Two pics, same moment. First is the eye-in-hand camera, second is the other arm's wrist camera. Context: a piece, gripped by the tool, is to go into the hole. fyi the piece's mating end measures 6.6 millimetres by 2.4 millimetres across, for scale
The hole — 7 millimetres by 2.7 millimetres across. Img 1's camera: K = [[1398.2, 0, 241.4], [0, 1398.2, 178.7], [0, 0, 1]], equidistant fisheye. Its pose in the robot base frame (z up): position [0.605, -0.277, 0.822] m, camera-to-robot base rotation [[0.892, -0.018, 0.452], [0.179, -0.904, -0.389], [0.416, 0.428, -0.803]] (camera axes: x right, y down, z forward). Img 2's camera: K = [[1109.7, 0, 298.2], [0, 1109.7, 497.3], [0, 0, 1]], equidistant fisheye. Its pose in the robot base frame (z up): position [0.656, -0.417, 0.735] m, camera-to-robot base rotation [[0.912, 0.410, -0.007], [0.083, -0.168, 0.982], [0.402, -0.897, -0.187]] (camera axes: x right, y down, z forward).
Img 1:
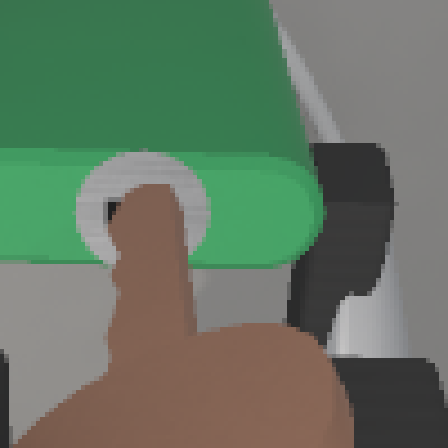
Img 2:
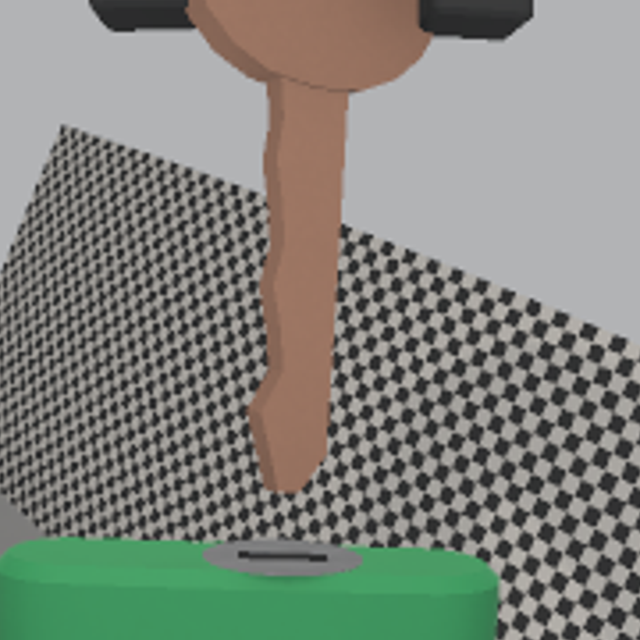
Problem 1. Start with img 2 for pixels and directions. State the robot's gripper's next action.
Swing the piece's rear end 3° nearer to the camera, pivoting on its tip. Turn it 29° clockwise, as seen from its rear end. Move the piece 3.6 mm nearer to the camera. Then slide it straight in.
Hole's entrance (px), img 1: [142, 213]
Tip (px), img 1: [141, 198]
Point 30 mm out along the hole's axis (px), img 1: [140, 384]
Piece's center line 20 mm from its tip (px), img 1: [146, 295]
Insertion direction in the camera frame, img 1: [-0.06, -0.40, 0.91]
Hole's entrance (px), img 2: [282, 556]
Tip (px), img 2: [281, 490]
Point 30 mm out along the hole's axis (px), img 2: [297, 169]
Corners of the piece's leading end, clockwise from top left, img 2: [263, 489], [284, 488], [299, 492], [278, 492]
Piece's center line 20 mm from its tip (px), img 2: [296, 243]
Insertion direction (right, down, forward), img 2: [-0.04, 0.98, 0.17]
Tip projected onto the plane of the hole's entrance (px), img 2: [279, 546]
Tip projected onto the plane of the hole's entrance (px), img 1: [141, 177]

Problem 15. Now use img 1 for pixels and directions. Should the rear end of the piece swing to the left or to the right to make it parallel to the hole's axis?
Left

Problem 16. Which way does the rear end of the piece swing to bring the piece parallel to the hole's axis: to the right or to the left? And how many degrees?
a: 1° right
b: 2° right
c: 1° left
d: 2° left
d
